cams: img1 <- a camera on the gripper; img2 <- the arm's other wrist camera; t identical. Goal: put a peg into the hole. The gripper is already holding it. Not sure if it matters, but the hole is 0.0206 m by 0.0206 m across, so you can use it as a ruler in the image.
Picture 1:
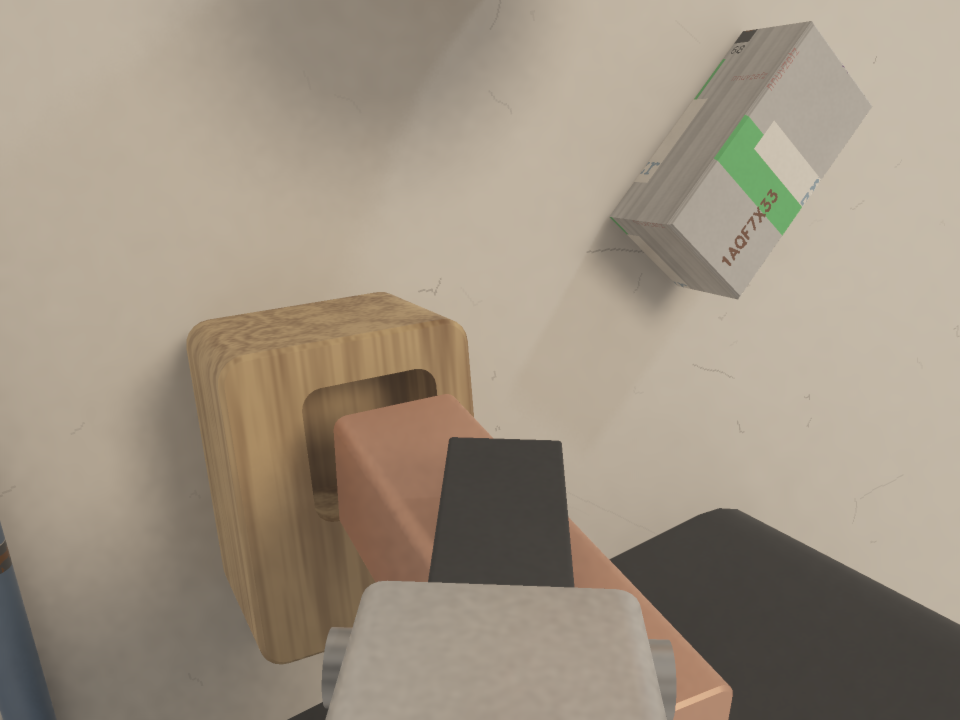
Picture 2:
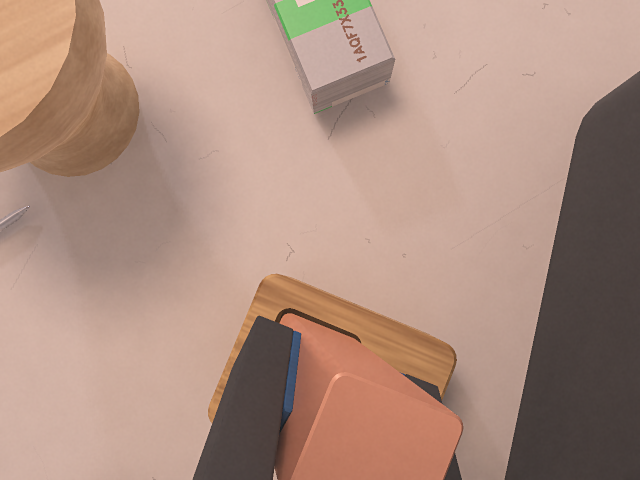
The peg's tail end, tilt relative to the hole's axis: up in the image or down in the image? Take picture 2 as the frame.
Down

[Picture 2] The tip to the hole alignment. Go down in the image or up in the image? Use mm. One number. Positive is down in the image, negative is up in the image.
1

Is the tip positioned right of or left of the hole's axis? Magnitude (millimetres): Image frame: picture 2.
0 mm

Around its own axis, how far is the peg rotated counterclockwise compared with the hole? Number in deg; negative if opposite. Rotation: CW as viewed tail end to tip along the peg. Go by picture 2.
0

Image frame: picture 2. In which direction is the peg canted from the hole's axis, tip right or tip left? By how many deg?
Left, 11°

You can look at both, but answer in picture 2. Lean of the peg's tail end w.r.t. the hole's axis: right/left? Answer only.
Right
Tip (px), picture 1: (397, 459)
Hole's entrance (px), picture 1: (376, 445)
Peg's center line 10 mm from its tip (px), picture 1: (424, 496)
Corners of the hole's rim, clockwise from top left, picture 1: (299, 392), (434, 365), (446, 492), (317, 526)
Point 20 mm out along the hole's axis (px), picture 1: (428, 490)
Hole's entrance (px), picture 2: (306, 363)
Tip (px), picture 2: (307, 365)
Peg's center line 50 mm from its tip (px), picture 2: (357, 438)
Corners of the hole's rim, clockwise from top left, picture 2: (281, 303), (366, 338), (331, 425), (246, 388)
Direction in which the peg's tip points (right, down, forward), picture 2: [-0.16, -0.01, 0.99]
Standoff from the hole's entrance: 7 mm
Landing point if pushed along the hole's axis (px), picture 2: (308, 361)
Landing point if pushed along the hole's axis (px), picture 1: (381, 445)

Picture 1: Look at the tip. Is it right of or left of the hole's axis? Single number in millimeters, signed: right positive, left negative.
1

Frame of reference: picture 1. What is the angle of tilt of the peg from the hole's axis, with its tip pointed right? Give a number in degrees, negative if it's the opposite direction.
-1
